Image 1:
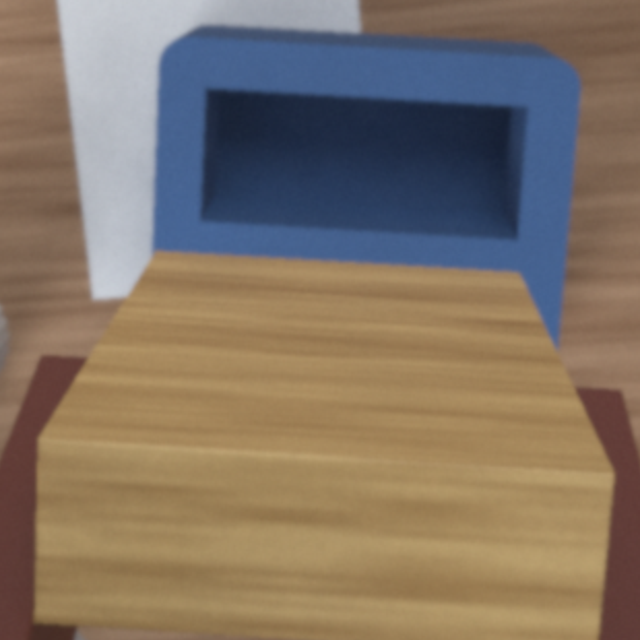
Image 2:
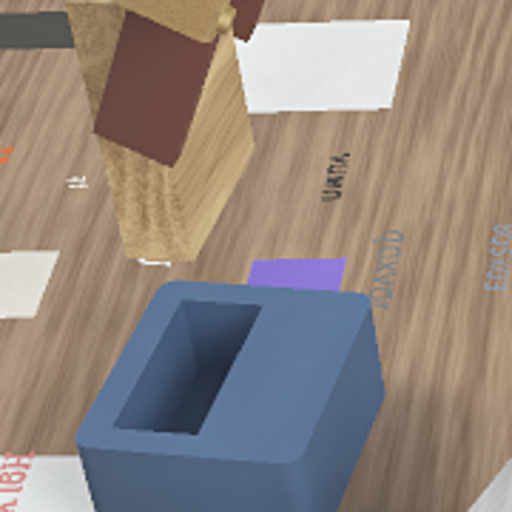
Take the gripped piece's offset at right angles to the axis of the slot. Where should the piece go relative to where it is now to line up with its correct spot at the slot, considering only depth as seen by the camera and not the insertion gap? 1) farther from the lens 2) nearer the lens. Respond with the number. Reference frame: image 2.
1
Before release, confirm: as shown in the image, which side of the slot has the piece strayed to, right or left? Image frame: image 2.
Right
